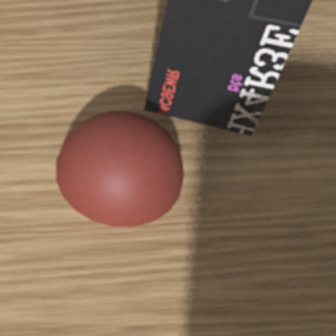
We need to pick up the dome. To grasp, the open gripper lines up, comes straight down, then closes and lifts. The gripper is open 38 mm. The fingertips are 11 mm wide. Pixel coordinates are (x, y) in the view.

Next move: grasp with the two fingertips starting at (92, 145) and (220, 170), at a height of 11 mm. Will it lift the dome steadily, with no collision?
No.
